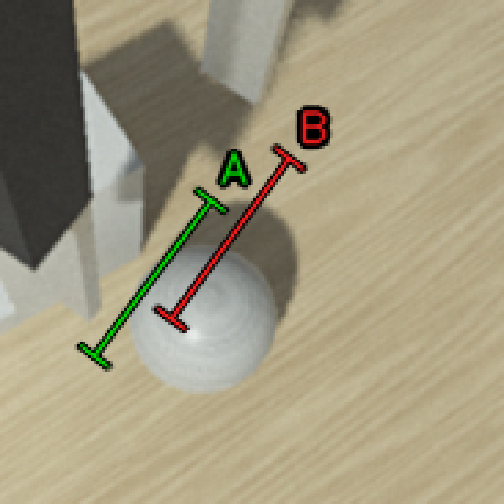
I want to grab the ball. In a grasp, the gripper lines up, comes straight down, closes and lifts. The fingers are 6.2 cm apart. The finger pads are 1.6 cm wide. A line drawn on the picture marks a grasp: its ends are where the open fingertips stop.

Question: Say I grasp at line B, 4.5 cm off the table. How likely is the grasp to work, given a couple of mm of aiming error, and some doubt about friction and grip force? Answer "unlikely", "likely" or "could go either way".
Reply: unlikely
